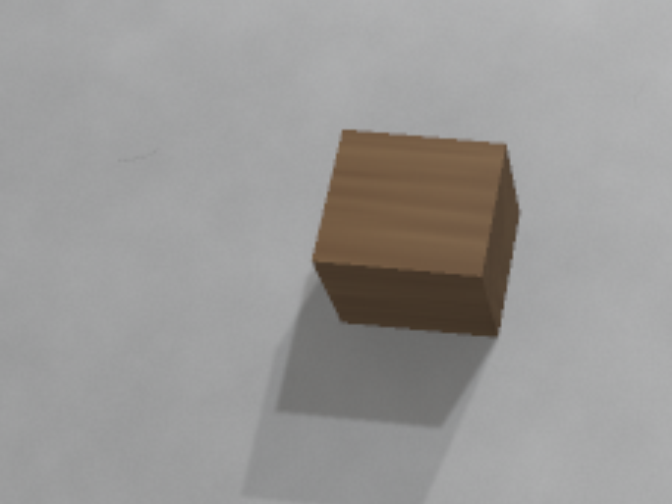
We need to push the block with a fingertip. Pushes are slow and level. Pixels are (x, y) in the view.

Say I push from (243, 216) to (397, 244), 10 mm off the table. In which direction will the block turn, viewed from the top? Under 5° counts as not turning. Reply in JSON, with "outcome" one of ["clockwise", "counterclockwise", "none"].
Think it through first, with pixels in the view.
In the view, it goes mostly right.
The center of mass is at (421, 235). Projected to the push's height, it's at (425, 247).
The push's line passes through the center of mass.
Pushing right, through the center of mass, slides it with almost no turn.
Answer: {"outcome": "none"}
